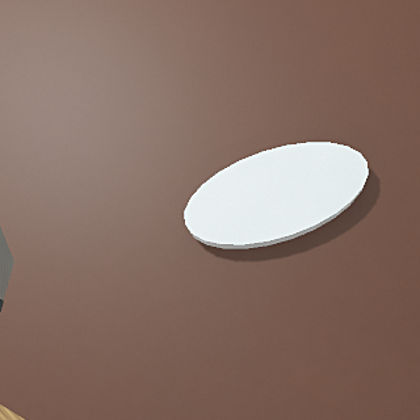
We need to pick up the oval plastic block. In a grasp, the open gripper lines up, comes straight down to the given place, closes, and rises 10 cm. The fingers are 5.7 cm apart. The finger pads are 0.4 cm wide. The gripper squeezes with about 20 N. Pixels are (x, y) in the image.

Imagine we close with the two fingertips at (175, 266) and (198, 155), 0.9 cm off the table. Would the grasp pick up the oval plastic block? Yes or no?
No
